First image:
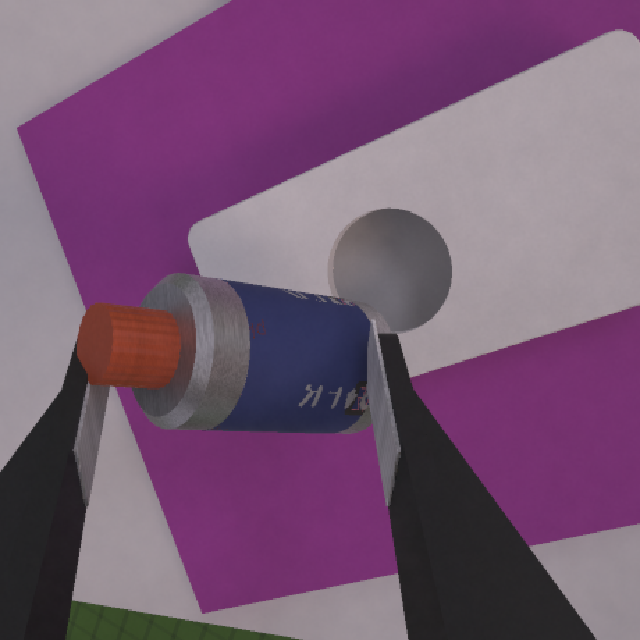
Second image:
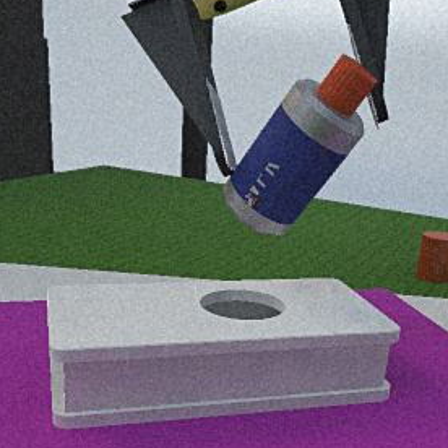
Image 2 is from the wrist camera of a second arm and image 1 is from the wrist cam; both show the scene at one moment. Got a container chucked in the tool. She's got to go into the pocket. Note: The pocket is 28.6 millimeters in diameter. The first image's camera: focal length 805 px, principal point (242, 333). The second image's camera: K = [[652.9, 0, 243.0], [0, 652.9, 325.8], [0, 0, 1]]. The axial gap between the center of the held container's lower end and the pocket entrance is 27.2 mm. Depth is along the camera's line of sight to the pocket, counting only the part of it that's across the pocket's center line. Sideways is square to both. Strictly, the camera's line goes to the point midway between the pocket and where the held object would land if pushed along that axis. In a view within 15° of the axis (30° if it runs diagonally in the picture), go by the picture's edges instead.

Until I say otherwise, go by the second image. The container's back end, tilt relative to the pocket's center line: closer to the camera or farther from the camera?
closer
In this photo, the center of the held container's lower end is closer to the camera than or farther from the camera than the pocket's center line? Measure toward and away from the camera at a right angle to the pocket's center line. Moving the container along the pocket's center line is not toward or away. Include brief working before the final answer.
The second image: leading end at (252, 212), pocket at (242, 303)
The first image: leading end at (354, 367), pocket at (387, 272)
Let g be the gap along the axis, d the offset away from the second image's camera, and s the offset to the right in the second image
s ≈ 1.1 mm
In the second image it looks 31.3 mm out along the axis: 0.94 g + 0.34 d = 31.3
In the first image it looks 15.5 mm across the axis (down is positive): 0.95 d - 0.3 s = 15.5
Solving: g = 27.3 mm, d = 16.7 mm
Final answer: farther
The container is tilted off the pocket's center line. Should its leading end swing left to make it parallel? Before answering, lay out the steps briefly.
Leading end at (252, 212)
50 mm back along its center line: (345, 87)
If it were straight, that would be at (264, 52)
The difference has a component of 81.5 px right
At about 3.28 px/mm, that's 81.5 / 3.28 = 24.8 mm
Its back end leans asin(24.8 / 50) = 30° that way, so its leading end points left
Final answer: no
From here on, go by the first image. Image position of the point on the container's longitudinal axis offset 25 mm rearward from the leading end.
(254, 358)
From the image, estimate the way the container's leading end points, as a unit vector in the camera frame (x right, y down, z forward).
[0.81, 0.09, 0.58]
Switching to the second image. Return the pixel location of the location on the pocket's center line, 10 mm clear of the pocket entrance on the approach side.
(244, 275)
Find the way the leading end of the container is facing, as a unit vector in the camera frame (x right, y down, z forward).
[-0.54, 0.65, 0.53]
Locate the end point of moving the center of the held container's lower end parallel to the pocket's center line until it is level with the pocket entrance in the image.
(247, 288)
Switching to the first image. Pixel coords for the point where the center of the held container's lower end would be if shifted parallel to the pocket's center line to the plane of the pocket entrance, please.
(387, 344)
